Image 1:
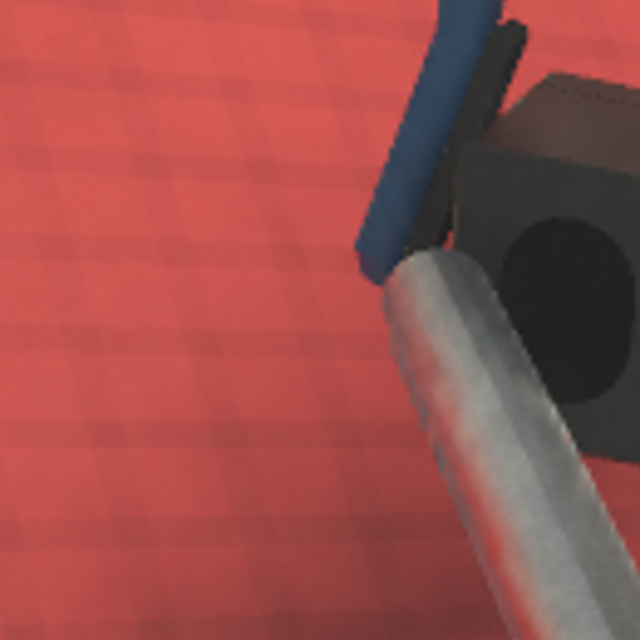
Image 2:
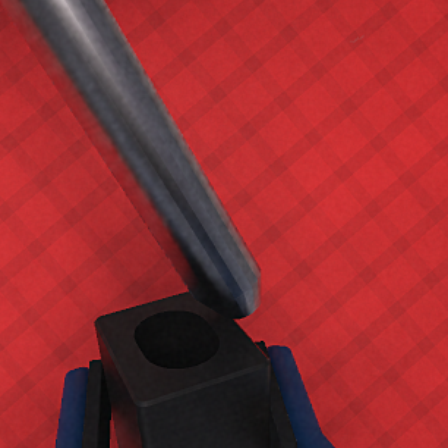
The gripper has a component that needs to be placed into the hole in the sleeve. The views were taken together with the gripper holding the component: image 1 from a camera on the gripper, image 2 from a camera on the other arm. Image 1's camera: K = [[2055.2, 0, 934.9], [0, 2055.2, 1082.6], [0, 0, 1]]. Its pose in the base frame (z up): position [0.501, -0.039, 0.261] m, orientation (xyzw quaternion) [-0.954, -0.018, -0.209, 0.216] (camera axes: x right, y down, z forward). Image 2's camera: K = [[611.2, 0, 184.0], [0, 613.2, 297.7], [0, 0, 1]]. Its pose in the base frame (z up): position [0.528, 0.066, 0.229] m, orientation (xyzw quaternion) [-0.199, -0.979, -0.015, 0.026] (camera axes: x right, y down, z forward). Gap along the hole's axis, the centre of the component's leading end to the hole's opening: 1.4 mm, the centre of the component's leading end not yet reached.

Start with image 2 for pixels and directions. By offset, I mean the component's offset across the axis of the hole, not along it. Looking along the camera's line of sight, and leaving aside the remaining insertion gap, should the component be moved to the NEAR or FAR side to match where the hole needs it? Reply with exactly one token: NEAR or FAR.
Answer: NEAR
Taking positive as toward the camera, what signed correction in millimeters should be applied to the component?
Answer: +3.7 mm
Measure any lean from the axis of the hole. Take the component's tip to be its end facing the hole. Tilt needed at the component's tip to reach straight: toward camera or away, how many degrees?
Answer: Away, 4°
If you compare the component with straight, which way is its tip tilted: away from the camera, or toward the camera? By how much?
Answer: Toward the camera, 4 degrees
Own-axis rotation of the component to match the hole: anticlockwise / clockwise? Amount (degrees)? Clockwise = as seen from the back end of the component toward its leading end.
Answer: Clockwise, 15°
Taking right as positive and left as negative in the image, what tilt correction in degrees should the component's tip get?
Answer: -26°
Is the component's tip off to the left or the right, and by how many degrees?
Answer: The right, 26°
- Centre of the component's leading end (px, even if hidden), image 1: (430, 297)
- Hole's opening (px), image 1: (565, 312)
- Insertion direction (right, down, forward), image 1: [-0.04, -0.52, 0.85]
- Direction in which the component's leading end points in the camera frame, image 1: [-0.37, -0.71, 0.61]
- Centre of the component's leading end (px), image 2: (240, 306)
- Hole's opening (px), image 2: (176, 337)
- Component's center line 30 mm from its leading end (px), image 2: (109, 95)
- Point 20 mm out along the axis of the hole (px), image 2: (159, 184)
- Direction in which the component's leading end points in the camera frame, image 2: [0.51, 0.76, 0.41]
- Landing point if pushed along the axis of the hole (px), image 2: (241, 315)
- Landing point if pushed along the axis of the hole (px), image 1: (434, 293)
